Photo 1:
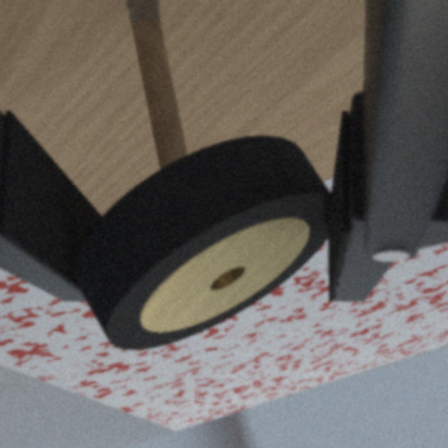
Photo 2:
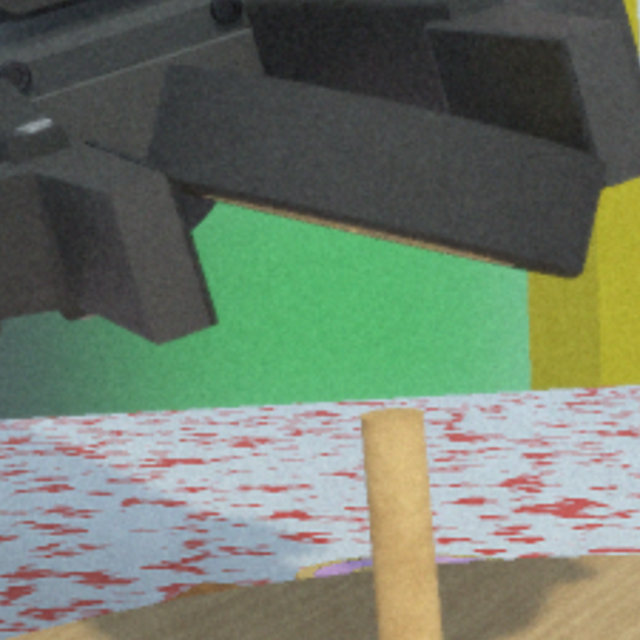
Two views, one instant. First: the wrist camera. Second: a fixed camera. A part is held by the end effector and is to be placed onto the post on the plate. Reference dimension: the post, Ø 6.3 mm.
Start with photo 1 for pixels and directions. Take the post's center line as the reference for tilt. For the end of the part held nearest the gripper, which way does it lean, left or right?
right
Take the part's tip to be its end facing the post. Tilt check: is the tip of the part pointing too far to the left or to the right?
left
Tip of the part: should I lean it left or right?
Right.
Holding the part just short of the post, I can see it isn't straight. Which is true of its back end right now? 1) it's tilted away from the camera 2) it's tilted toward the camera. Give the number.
2
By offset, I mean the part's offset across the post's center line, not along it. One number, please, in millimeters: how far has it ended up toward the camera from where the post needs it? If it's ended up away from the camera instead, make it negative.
+15.2 mm
